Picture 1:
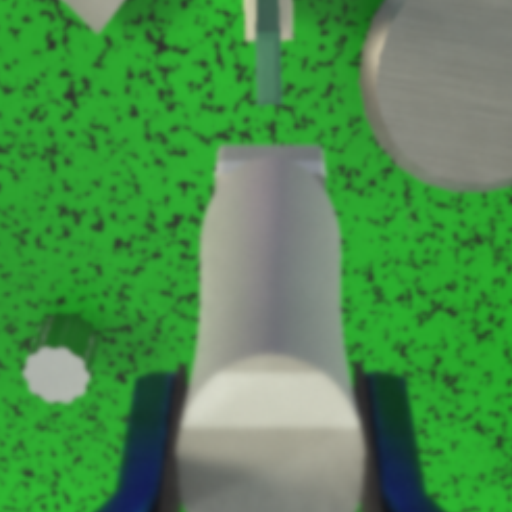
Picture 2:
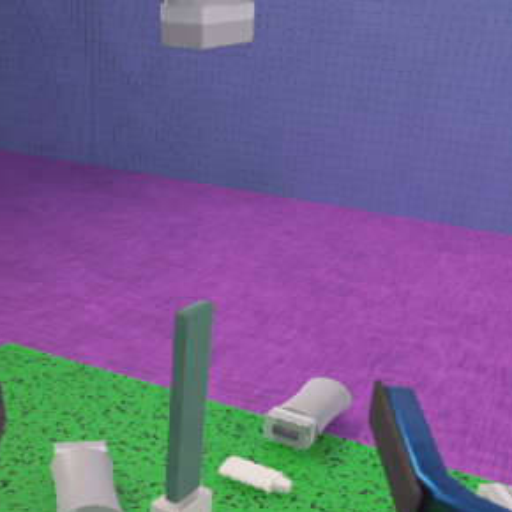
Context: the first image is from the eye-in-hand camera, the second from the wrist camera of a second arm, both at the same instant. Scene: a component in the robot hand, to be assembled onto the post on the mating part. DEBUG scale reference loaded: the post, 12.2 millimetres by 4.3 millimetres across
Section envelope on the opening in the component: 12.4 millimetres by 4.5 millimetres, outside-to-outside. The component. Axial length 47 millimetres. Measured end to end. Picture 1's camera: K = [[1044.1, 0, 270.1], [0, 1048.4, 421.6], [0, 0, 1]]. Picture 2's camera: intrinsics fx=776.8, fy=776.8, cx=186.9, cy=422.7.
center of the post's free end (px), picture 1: (268, 70)
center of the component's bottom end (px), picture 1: (270, 223)
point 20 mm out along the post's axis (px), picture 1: (268, 104)
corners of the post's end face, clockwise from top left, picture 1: (261, 40), (274, 40), (275, 100), (263, 100)
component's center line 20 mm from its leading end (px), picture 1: (270, 309)
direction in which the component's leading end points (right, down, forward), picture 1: [0.00, -0.60, 0.80]
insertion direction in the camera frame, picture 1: [0.00, -0.54, 0.84]
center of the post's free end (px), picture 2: (194, 305)
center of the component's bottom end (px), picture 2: (207, 43)
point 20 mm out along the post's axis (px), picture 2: (199, 231)
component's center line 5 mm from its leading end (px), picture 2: (208, 18)
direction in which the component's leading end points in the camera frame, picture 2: [-0.01, 0.85, 0.53]
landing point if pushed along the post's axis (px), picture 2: (190, 307)
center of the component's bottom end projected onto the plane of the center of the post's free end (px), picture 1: (269, 81)

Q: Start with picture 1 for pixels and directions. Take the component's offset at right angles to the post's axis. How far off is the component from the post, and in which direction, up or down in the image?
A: 1.8 mm down

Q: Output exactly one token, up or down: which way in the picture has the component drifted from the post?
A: down

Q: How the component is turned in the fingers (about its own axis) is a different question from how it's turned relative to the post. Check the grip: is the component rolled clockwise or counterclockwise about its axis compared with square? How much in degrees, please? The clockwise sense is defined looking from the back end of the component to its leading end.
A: 0 deg

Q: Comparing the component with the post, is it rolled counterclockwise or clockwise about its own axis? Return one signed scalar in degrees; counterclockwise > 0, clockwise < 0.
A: -1

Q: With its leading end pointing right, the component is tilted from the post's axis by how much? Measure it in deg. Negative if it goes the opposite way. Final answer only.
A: 0

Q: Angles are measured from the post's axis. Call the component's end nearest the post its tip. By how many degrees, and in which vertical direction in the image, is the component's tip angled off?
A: 4° up

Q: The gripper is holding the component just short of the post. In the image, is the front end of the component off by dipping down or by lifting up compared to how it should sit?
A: up

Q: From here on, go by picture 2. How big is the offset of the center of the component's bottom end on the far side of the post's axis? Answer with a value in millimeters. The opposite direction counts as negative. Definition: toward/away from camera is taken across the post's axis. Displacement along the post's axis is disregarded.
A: -1.5

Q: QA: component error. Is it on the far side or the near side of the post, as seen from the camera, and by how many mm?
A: Near side, 1.5 mm
